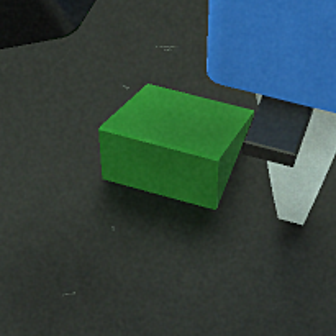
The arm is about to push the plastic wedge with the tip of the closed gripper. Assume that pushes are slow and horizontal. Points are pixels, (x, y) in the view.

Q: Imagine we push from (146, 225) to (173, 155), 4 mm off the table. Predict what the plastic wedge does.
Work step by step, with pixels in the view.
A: In the view, it goes mostly up.
The center of mass is at (174, 142). Projected to the push's height, it's at (174, 152).
The push's line passes through the center of mass.
Pushing up, through the center of mass, slides it with almost no turn.
Answer: It slides along with almost no turn.
